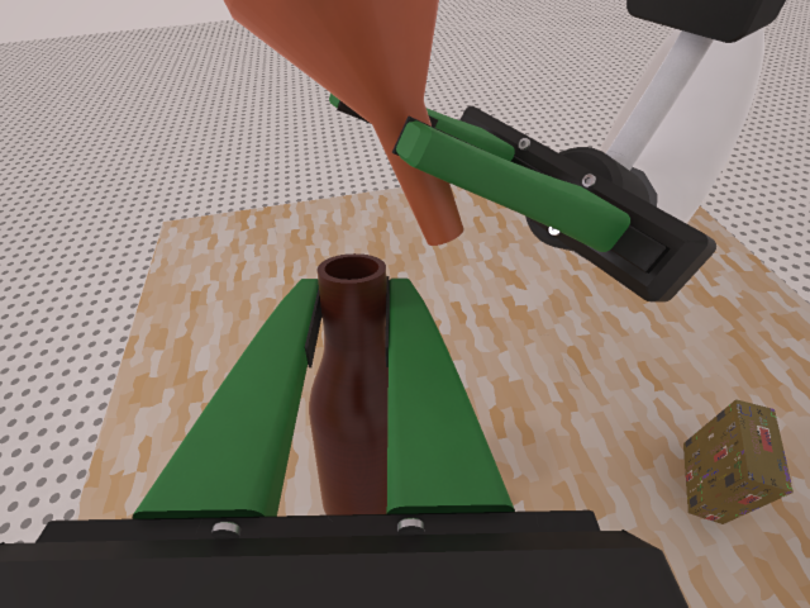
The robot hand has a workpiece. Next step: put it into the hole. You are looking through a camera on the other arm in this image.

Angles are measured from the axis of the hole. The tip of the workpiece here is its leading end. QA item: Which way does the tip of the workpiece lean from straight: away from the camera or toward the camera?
The tip leans 2° toward the camera.
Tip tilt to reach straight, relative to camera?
2° away from the camera.
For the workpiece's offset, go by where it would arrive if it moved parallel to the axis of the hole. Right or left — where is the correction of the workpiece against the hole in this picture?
Left
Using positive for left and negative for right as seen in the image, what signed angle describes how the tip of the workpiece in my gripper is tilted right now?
-23°
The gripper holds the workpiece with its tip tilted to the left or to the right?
The tip is tilted to the right.
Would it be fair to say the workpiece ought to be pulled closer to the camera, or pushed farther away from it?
pushed
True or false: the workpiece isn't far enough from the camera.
True
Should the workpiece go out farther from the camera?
Yes
